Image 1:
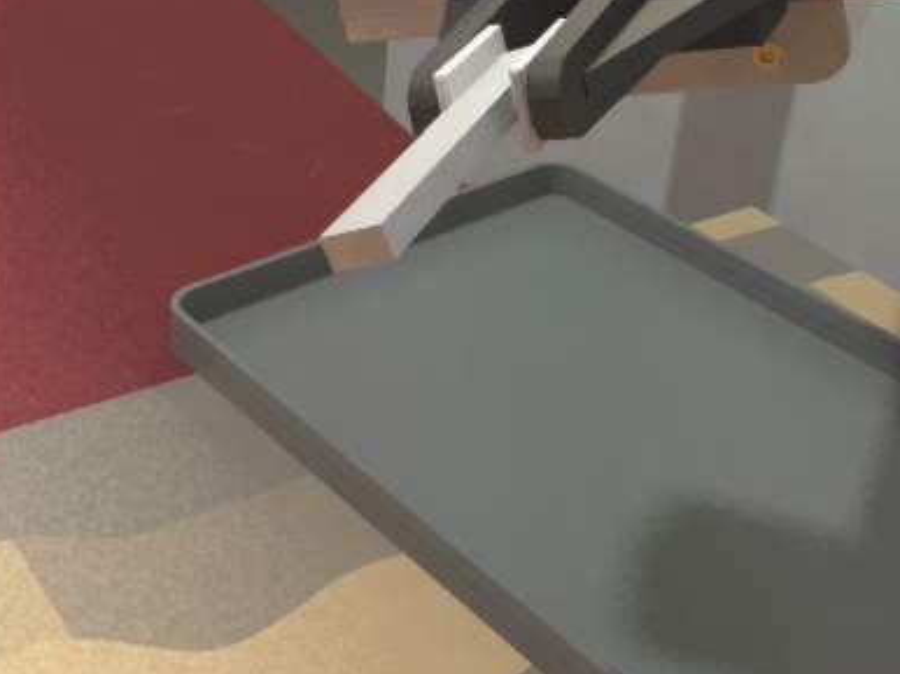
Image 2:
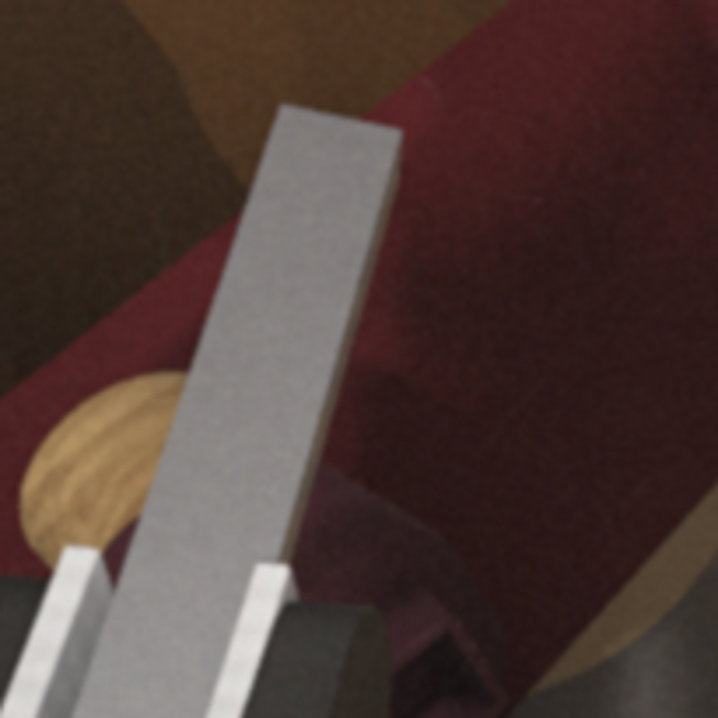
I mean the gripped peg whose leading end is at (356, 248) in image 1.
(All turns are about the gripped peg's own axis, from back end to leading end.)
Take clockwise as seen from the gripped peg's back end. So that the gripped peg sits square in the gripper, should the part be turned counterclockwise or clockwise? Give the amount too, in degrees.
10° counterclockwise
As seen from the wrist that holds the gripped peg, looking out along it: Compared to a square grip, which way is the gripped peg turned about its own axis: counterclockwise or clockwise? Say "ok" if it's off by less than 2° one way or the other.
clockwise
